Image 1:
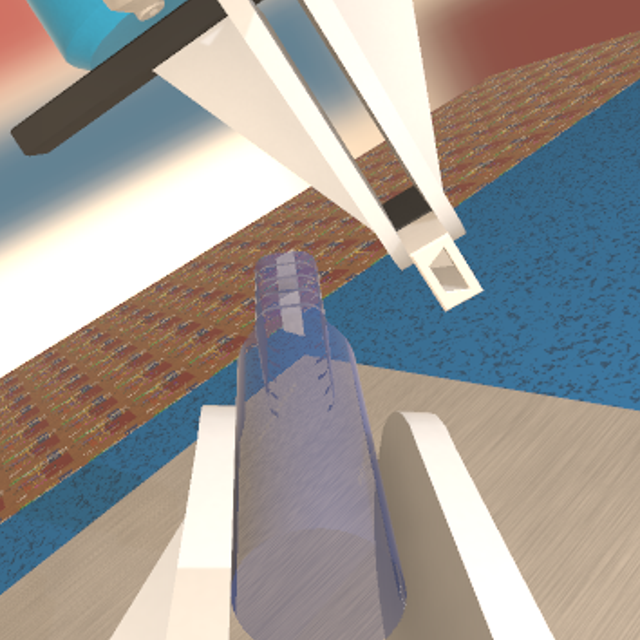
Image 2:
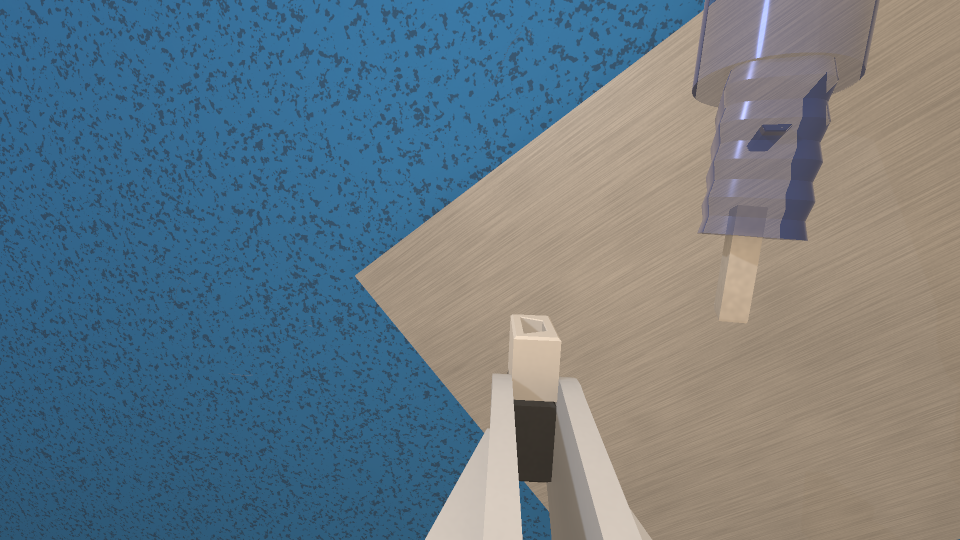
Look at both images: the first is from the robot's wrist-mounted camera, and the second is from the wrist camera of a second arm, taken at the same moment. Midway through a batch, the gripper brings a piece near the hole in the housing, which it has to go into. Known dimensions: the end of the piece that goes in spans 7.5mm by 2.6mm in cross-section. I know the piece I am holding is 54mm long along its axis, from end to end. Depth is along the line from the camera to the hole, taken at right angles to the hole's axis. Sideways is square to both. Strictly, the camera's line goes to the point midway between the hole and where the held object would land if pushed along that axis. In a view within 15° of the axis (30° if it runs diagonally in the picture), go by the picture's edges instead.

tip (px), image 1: (287, 270)
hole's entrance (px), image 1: (447, 274)
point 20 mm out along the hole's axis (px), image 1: (488, 341)
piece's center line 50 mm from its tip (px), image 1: (314, 560)
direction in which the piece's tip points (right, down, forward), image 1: [0.03, -0.45, 0.89]
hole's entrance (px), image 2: (533, 324)
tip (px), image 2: (729, 316)
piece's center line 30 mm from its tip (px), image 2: (779, 24)
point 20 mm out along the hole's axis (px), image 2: (540, 198)
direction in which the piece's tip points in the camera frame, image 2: [-0.08, 0.99, 0.13]
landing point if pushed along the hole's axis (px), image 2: (720, 380)
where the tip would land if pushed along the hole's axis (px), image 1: (284, 249)
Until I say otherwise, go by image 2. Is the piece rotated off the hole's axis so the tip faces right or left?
left
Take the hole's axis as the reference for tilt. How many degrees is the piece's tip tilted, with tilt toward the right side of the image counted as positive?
-1.9°
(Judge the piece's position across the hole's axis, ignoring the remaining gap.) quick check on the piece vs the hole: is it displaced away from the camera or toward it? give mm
toward the camera, 11 mm
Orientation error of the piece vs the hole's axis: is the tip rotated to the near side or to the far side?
near side
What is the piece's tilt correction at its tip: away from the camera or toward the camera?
The tip needs 2.5° away from the camera.
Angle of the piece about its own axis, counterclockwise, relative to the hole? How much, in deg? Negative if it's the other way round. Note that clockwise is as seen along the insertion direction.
-25.3
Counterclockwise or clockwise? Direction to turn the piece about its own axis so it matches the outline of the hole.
counterclockwise
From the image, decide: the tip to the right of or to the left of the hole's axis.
right
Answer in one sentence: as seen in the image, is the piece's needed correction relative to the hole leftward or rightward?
Its needed correction is leftward.
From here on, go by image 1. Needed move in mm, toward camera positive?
-14 mm
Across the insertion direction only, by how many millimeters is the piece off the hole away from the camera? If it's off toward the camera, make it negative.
-14 mm
